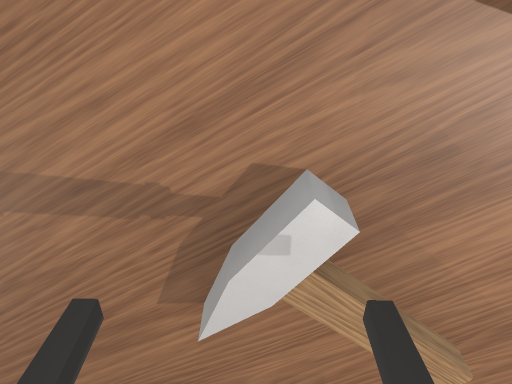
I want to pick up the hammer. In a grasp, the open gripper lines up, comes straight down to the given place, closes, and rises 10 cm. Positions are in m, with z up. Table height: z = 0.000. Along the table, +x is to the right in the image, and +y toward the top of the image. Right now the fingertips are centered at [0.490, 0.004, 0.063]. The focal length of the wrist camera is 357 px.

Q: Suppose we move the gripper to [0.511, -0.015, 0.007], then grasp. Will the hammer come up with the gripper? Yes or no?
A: Yes

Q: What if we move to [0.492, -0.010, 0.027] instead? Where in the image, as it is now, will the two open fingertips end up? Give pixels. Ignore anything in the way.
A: [139, 272] and [344, 273]

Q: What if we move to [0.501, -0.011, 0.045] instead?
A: [147, 301] and [372, 302]
